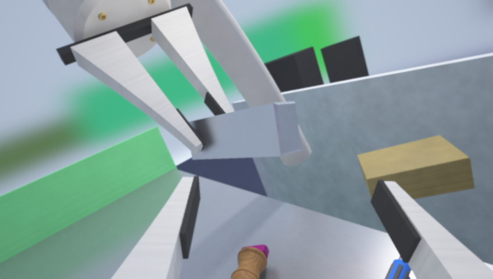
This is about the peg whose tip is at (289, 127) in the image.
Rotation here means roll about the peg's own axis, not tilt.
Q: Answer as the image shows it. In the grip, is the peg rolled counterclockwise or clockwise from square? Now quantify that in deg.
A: clockwise, 22°
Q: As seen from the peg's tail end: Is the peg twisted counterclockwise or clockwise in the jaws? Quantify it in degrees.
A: counterclockwise, 22°
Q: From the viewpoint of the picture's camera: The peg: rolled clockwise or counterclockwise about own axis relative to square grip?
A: clockwise
